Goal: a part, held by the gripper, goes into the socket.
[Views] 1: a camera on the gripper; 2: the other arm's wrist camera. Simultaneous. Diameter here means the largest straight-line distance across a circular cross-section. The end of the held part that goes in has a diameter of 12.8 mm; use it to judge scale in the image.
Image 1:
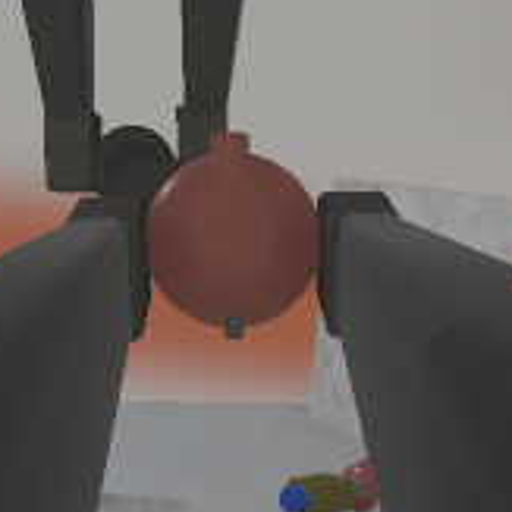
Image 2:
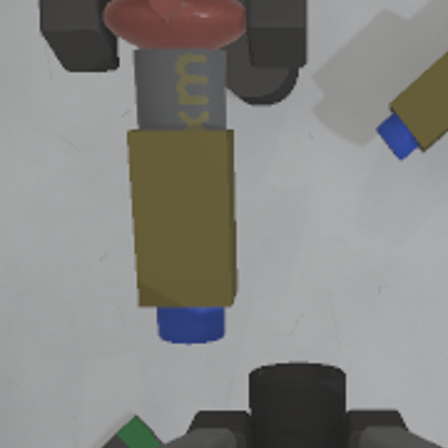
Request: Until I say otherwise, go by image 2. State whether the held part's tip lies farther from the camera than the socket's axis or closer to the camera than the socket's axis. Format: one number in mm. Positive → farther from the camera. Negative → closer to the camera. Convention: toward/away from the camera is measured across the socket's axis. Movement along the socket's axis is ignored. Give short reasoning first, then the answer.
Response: Tip at (192, 336), socket at (297, 372)
Gap along the axis ≈ 2.7 mm
Pushed straight in, it lands at (192, 350)
Its miss has a component of 24.2 px farther from the camera
Scale that way ≈ 1.12 px/mm
Offset = 24.2 / 1.12 = 21.6 mm
So: 21.6

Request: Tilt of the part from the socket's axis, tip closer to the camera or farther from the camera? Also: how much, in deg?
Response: Farther, 4 degrees

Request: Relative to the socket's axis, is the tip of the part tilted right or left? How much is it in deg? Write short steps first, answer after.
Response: Tip at (192, 336)
50 mm back along its center line: (178, 47)
If it were straight, that would be at (177, 49)
The difference has a component of 1.9 px right
At about 5.88 px/mm, that's 1.9 / 5.88 = 0.3 mm
Its back end leans asin(0.3 / 50) = 0° that way
So: 0 degrees

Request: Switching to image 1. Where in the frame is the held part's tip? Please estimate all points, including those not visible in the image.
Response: (239, 271)

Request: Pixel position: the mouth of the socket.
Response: (131, 167)

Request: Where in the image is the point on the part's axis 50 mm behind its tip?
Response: (233, 243)

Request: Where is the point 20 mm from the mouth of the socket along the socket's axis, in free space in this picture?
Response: (119, 154)

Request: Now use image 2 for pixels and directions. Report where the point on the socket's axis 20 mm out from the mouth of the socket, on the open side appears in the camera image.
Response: (295, 251)

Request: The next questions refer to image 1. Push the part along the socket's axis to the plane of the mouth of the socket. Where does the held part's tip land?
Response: (239, 271)
